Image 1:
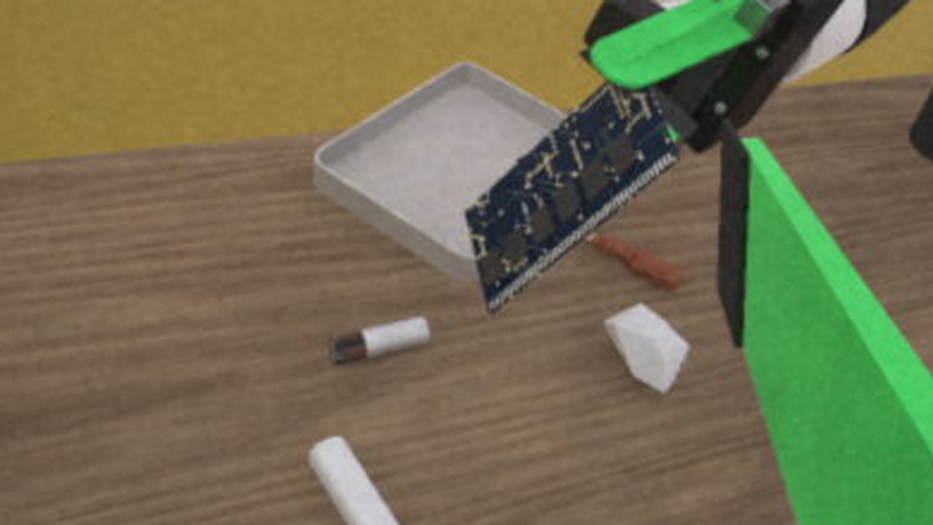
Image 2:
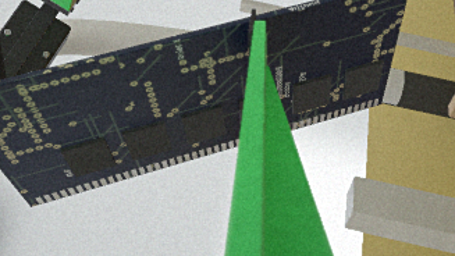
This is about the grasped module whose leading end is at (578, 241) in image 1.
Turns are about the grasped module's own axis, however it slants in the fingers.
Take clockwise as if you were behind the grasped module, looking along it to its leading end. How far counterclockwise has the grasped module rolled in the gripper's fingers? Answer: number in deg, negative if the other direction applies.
18

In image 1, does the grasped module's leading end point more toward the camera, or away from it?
Toward

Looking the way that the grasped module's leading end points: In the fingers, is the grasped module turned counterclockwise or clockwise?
Counterclockwise

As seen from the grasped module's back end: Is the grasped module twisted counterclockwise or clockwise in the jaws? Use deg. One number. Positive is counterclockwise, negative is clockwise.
18

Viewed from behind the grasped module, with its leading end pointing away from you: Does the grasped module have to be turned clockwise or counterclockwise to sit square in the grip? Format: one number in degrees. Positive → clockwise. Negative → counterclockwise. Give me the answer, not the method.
18
